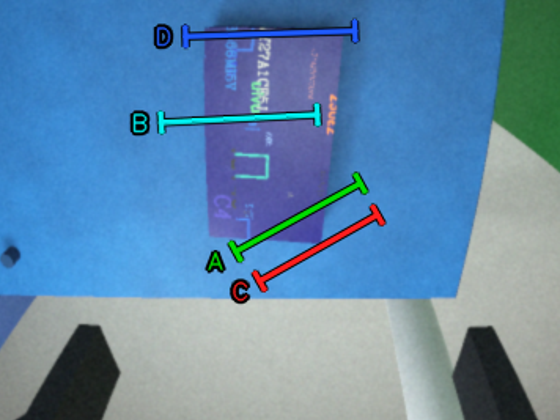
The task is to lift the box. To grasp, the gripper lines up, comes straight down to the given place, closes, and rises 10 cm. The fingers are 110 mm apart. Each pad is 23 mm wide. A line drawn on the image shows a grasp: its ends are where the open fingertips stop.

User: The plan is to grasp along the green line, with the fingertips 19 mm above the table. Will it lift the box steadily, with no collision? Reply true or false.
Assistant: false
